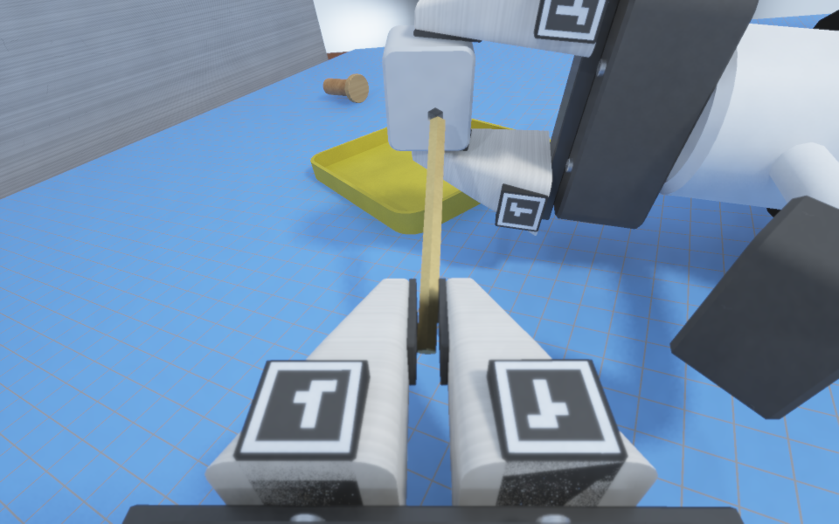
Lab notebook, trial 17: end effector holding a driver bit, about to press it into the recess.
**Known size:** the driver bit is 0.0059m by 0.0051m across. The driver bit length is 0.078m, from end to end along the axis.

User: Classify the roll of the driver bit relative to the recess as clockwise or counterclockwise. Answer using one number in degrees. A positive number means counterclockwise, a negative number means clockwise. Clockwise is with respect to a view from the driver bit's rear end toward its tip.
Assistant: 0

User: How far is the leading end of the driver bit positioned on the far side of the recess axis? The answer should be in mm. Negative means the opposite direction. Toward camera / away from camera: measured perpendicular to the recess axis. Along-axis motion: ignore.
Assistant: -1

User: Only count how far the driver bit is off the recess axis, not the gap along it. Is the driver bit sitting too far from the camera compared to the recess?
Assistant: No

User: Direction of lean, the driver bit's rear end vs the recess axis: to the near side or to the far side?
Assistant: far side

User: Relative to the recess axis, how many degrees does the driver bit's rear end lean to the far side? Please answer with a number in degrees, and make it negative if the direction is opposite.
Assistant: +20

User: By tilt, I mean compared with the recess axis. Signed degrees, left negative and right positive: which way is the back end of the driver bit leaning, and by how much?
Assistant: -3°

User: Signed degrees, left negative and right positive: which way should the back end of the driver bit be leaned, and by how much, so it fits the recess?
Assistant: +3°
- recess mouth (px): (435, 116)
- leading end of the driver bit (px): (437, 122)
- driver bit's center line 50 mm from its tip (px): (431, 255)
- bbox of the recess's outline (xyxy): [427, 107, 443, 123]
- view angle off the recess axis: 25°
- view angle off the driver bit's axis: 46°
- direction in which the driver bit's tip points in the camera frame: [0.06, -0.90, 0.43]
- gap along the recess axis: 7 mm
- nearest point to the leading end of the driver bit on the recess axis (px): (435, 125)
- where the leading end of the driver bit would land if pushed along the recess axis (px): (437, 113)
